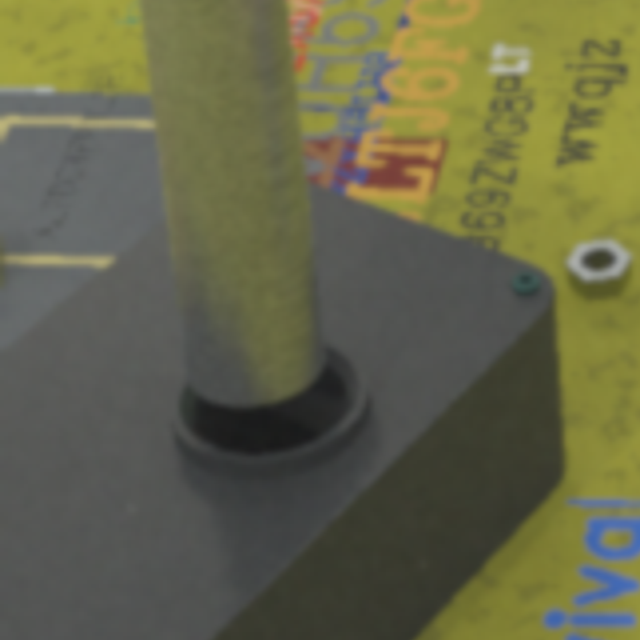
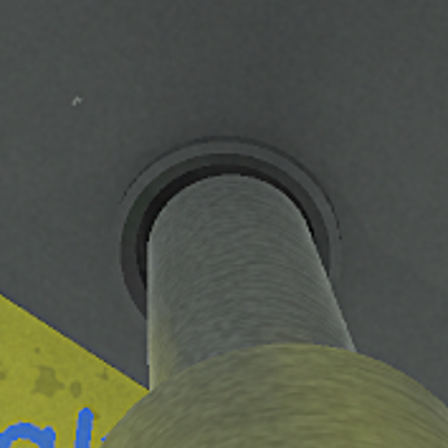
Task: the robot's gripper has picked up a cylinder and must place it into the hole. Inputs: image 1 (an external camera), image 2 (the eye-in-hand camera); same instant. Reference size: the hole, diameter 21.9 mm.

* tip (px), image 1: (256, 365)
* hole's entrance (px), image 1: (269, 395)
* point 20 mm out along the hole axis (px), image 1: (256, 289)
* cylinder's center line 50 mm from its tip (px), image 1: (222, 68)
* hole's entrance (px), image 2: (225, 256)
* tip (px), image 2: (230, 255)
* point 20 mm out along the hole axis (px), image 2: (216, 304)
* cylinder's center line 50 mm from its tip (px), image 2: (258, 401)
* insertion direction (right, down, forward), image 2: [0.00, -0.32, 0.95]
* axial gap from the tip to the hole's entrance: 5.2 mm
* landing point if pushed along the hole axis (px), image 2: (232, 244)
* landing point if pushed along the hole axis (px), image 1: (259, 392)
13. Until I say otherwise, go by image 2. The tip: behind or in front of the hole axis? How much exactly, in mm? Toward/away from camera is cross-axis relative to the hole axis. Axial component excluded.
in front, 1.6 mm
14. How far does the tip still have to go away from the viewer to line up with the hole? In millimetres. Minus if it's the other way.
+1.6
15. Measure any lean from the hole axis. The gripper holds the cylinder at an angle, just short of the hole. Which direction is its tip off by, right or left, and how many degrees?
Left, 5 degrees
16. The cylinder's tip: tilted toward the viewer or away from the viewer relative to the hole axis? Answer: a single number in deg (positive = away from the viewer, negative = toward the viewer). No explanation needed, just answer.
+1
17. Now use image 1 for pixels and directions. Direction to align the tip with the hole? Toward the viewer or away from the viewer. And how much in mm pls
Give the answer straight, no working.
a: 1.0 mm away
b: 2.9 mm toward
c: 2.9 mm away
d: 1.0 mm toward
d
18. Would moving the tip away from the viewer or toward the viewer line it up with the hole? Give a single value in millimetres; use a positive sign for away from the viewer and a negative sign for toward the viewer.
-1.0
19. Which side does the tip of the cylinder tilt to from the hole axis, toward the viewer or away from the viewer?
toward
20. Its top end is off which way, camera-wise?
Away from the camera.
